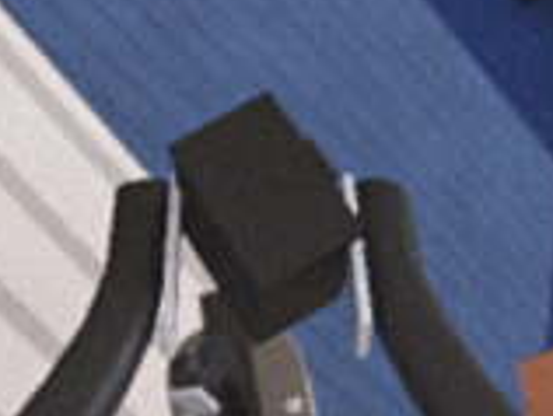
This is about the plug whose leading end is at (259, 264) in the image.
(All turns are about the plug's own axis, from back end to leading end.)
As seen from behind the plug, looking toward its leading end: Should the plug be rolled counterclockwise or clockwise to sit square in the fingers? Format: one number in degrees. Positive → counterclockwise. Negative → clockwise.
-31.6

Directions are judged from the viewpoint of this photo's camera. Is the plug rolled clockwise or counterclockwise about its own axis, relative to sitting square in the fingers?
counterclockwise

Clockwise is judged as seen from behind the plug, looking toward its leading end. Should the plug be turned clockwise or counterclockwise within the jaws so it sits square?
clockwise
